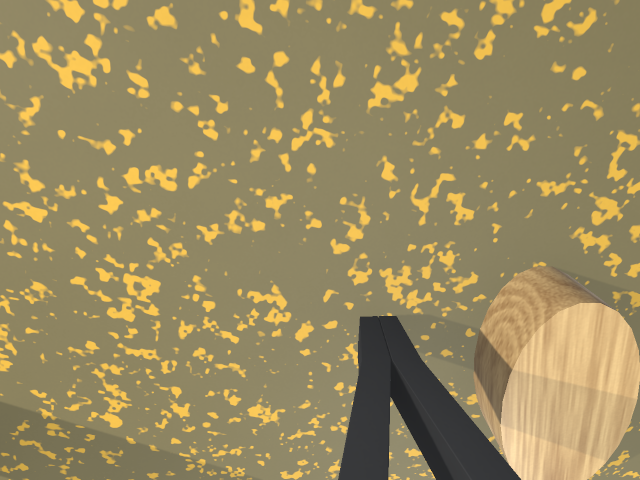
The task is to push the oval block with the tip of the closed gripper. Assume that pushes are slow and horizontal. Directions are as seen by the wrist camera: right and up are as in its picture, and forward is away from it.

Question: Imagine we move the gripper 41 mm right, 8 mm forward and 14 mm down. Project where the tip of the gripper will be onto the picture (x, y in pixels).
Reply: (509, 370)

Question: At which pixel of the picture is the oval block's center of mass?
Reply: (548, 388)

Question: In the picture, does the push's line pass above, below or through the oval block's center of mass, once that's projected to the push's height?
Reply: Through it

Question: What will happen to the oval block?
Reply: It slides along with almost no turn.
